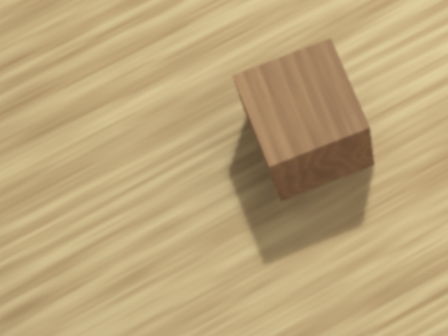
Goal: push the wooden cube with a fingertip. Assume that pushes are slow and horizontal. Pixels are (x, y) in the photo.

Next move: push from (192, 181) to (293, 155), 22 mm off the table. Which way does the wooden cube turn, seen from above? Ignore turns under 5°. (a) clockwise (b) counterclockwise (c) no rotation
b
